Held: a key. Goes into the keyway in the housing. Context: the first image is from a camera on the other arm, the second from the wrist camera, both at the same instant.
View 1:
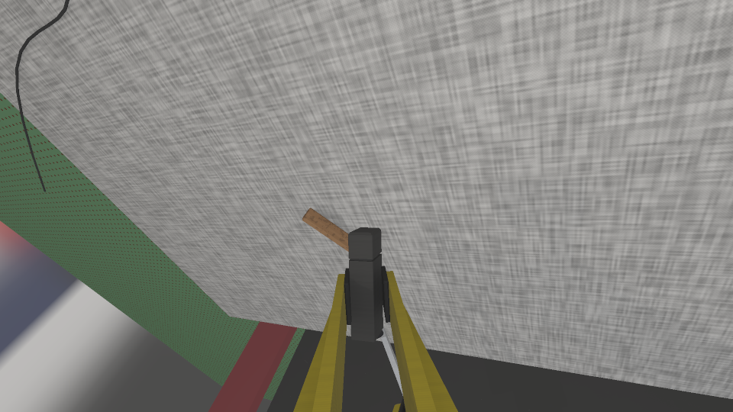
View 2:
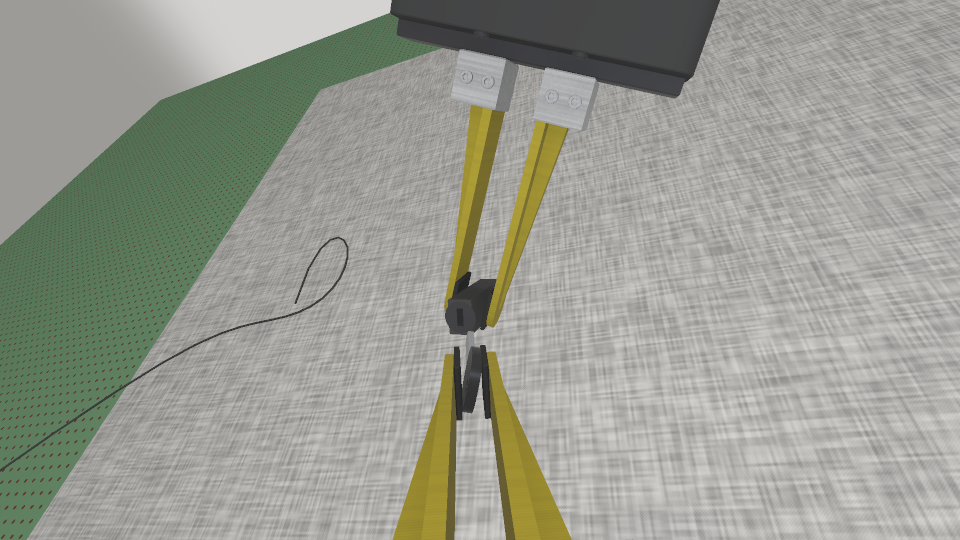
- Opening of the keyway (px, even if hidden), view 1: (367,333)
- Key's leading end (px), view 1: (380,327)
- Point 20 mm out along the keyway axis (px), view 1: (369,380)
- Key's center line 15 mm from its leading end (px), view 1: (393,361)
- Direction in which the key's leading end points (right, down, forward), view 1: [-0.36, -0.93, 0.00]
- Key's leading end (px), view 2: (469,336)
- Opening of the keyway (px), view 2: (460,317)
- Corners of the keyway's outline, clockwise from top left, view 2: (456,308), (462,308), (463,326), (457,325)
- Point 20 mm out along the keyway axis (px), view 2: (440,332)
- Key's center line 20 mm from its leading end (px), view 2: (470,355)
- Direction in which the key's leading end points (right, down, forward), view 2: [-0.04, -0.19, 0.98]
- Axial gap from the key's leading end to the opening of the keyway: 0.6 mm
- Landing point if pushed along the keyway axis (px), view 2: (469,336)
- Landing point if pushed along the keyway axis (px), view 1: (380,326)

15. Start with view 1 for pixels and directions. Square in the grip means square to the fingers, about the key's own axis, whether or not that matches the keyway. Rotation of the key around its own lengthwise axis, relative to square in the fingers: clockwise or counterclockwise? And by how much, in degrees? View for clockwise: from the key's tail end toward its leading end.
13.8° clockwise

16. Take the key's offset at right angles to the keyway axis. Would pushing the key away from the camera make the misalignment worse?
Yes

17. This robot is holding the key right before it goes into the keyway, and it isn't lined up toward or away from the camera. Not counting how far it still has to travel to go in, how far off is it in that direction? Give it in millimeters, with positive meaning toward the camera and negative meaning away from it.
-6.3 mm

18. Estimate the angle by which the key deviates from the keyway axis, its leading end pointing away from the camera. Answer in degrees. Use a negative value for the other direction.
4.6

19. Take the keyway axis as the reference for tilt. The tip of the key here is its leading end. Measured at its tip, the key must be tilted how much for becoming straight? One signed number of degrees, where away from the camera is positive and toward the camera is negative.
-4.6°

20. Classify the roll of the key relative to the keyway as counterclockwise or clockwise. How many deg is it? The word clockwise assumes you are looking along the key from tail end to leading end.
13.8° clockwise
